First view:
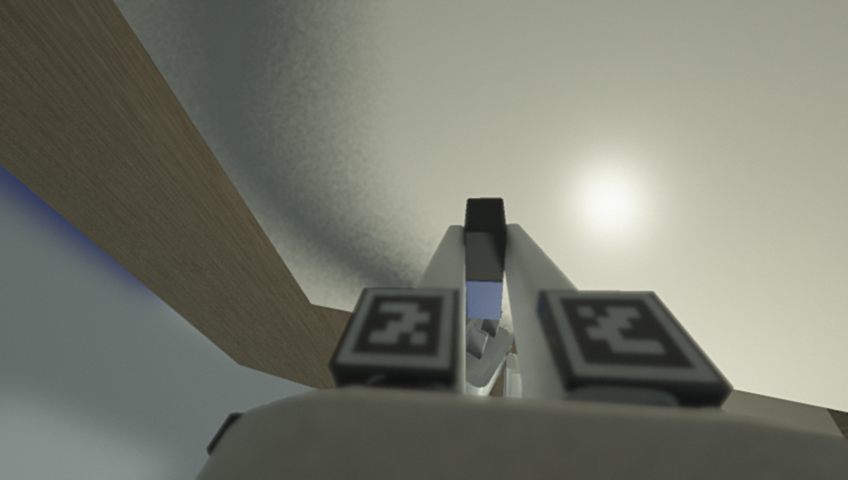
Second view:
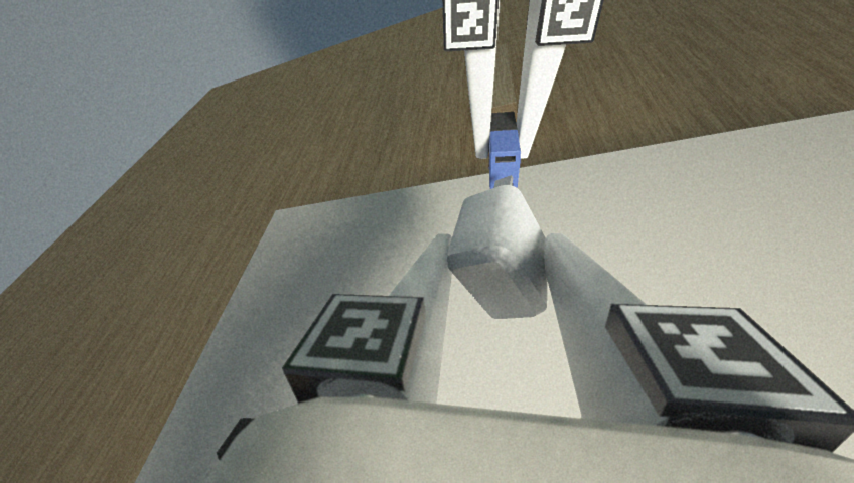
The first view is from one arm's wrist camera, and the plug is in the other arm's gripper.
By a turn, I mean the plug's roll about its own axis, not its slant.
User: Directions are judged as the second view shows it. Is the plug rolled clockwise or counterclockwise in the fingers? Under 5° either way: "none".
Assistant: Counterclockwise
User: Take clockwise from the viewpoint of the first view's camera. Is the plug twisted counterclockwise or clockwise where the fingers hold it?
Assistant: Clockwise
